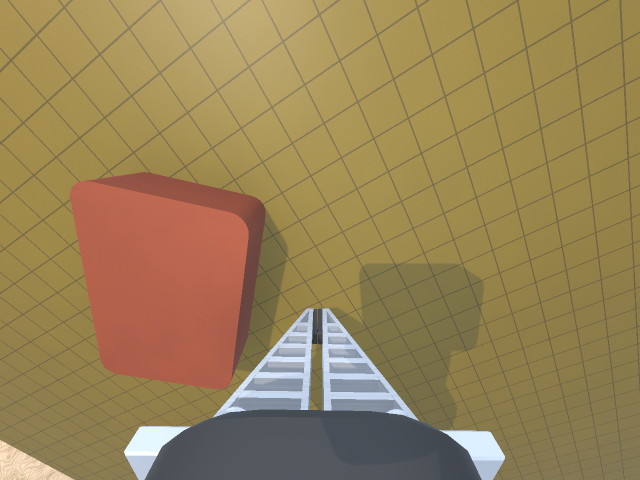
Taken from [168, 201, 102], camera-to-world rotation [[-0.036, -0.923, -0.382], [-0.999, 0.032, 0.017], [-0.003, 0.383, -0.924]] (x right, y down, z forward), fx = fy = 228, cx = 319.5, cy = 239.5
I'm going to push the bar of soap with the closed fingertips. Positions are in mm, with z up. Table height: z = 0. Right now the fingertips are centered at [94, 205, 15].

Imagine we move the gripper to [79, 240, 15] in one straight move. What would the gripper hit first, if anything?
The bar of soap

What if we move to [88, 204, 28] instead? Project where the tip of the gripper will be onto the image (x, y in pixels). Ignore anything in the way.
[320, 344]

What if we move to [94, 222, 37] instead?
[275, 353]
